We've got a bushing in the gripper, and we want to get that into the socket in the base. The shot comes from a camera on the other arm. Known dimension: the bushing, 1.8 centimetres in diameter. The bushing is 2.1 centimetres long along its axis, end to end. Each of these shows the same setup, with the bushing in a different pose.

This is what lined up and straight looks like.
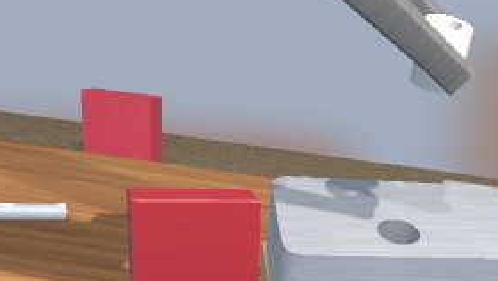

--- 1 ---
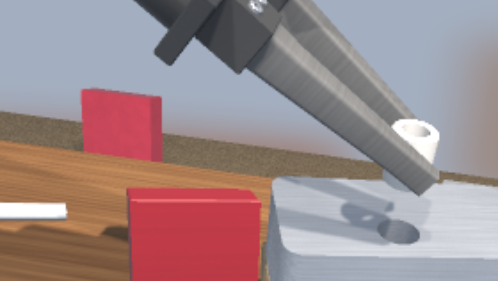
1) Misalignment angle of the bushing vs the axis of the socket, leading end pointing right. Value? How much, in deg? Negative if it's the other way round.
0.0
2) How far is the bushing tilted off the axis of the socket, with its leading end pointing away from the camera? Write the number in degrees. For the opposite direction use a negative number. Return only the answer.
0.0
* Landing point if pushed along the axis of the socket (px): [391, 237]
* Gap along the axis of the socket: 28 mm

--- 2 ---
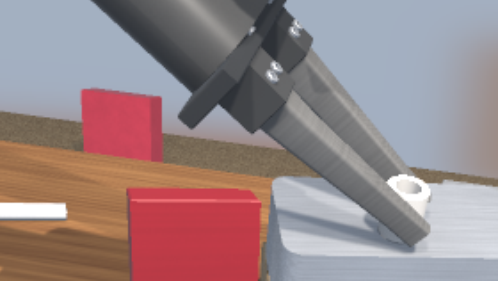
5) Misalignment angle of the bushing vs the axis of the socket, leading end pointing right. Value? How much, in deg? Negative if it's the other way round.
0.2
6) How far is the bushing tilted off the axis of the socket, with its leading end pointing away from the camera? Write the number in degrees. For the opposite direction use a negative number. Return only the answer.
2.0
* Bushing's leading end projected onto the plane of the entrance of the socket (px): [398, 231]
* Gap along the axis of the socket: 1 mm

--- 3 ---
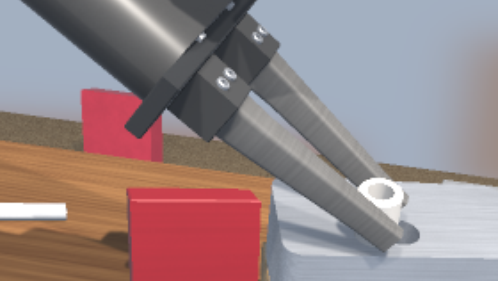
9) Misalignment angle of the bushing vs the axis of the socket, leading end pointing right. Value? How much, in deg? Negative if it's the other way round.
2.9
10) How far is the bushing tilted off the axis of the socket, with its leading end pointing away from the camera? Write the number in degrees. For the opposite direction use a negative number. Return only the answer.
7.2
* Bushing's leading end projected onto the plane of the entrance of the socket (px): [374, 235]
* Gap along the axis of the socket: 1 mm
